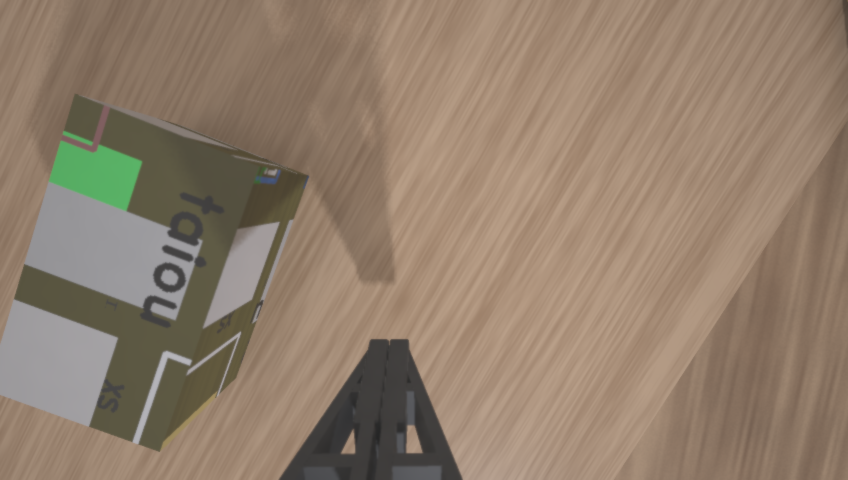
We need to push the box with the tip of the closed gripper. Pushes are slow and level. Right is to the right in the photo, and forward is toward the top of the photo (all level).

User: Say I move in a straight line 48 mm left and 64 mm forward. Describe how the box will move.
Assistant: It slides, and turns counterclockwise by about 35° (seen from above).
